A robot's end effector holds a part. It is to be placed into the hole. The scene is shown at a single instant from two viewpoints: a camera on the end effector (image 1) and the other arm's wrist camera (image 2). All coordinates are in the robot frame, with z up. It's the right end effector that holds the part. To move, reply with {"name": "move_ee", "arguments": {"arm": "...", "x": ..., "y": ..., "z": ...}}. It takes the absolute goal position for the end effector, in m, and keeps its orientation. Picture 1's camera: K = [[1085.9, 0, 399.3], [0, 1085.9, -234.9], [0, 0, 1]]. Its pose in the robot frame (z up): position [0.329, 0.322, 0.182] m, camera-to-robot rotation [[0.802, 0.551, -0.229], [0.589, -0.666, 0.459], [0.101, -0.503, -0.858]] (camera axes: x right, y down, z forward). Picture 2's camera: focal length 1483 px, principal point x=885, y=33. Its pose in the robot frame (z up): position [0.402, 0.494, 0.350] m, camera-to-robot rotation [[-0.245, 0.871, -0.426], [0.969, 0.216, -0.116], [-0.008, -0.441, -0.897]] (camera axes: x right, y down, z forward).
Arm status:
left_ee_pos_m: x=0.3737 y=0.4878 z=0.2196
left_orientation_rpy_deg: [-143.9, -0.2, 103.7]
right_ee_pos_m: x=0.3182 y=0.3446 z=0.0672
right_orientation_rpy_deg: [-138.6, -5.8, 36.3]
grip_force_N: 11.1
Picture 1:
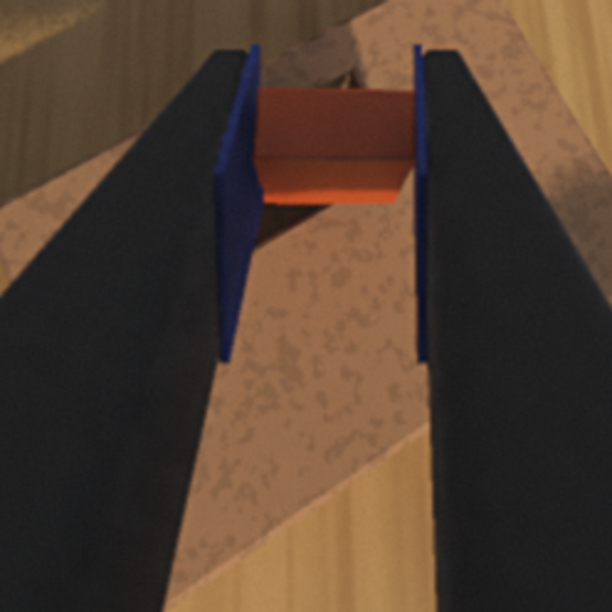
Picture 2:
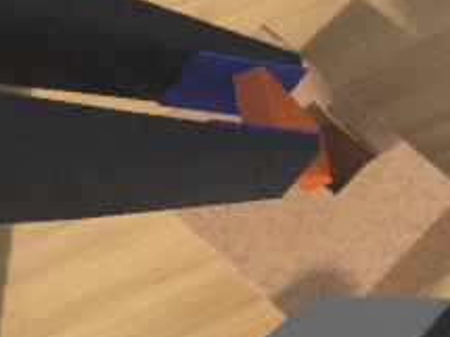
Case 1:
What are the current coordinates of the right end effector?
x=0.3182 y=0.3446 z=0.0672

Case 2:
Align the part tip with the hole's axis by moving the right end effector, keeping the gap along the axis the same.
{"name": "move_ee", "arguments": {"arm": "right", "x": 0.3139, "y": 0.3446, "z": 0.0672}}
